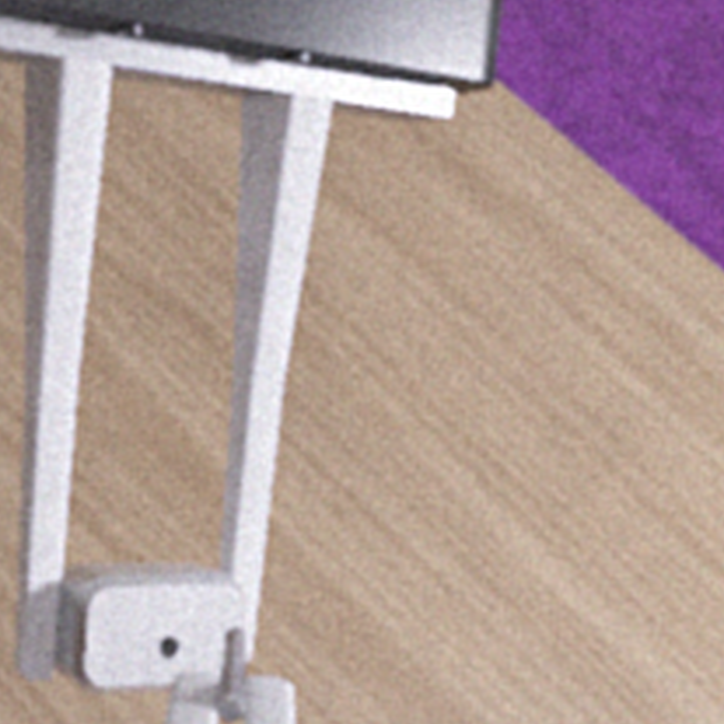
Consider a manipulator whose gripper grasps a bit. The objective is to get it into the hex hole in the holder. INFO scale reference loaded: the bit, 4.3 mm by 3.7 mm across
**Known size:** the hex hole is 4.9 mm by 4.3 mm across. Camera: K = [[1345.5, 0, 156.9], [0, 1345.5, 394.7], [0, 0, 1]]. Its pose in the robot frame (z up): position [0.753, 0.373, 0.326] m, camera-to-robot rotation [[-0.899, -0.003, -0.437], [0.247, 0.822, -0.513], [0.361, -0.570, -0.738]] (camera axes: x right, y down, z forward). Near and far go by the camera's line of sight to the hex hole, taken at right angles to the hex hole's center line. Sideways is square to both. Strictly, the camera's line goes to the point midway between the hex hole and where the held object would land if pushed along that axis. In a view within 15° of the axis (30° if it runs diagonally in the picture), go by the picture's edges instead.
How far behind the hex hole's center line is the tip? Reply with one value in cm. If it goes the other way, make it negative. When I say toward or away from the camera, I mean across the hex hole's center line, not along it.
-0.38
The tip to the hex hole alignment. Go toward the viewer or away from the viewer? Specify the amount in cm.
away, 0.38 cm
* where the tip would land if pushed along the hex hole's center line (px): (166, 608)
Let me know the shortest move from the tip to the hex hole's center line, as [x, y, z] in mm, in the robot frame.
[-0.7, 5.9, -4.5]
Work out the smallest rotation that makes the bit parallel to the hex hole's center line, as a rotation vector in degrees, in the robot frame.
[2, -24, 18]
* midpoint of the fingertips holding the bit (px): (232, 685)
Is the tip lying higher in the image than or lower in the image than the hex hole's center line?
higher
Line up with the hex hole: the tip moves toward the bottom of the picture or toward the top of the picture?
down
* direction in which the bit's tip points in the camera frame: [0.07, -0.06, 1.00]
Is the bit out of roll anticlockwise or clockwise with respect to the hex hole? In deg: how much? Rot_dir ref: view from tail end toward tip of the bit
Hard to tell from this view: somewhere between 23° clockwise and 18° anticlockwise. A closer look or another angle would help.
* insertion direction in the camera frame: [-0.44, -0.04, 0.90]
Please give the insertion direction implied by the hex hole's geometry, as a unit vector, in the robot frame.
[0.00, -0.60, -0.80]
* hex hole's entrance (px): (169, 647)
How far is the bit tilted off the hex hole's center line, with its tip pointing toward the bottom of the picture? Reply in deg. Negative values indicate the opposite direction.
-14
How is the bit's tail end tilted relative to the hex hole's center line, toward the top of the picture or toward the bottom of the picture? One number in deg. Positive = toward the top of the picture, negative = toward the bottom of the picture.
-14
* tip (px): (235, 637)
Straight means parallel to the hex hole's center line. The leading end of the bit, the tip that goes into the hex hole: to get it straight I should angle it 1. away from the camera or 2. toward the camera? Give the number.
2
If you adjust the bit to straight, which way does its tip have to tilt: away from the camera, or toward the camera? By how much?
Toward the camera, 27 degrees
